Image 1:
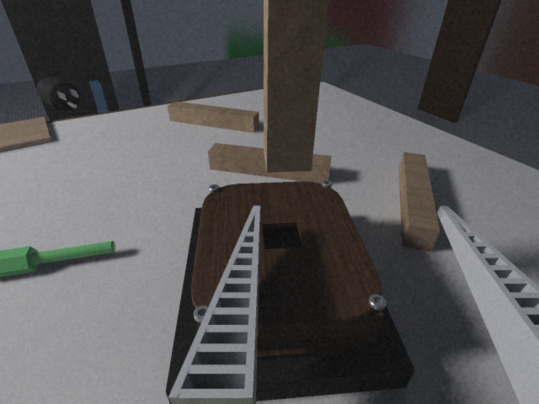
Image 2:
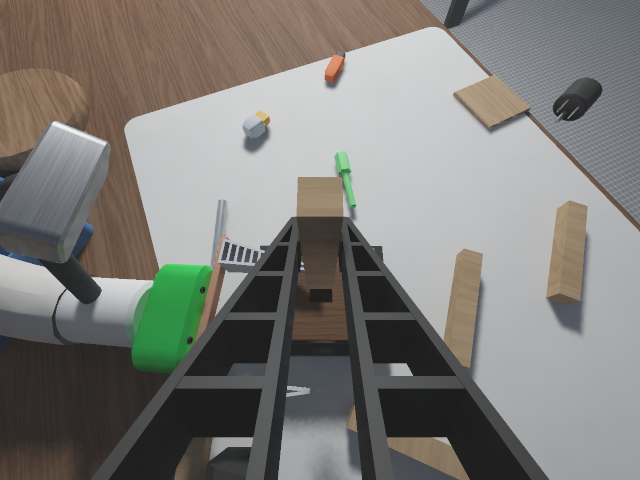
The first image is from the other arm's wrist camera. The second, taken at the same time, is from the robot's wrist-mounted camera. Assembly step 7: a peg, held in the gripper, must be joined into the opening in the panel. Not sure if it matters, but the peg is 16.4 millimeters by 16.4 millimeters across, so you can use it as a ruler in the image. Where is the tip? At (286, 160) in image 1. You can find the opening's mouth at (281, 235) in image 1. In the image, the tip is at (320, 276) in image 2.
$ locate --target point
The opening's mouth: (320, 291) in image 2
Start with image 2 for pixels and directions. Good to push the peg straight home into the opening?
Not yet. Move the peg 0.1 cm to the right. Then guide it straight in.

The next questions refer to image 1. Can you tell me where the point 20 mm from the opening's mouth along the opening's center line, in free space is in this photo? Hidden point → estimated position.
(283, 199)

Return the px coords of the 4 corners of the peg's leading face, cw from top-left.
(263, 151), (303, 150), (311, 170), (266, 172)

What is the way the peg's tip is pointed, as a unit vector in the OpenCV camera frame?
[-0.01, 0.81, 0.58]

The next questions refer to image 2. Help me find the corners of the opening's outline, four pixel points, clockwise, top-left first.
(309, 280), (332, 280), (332, 302), (309, 302)

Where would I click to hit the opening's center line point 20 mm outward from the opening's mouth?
(321, 283)

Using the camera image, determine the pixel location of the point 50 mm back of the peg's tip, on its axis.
(320, 246)

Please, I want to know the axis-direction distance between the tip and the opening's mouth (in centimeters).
3.9 cm

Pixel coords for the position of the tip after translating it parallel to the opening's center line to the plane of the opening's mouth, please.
(320, 291)

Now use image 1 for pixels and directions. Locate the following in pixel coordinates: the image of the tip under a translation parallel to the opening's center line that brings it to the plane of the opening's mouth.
(282, 236)

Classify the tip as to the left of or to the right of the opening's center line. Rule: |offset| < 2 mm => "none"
none
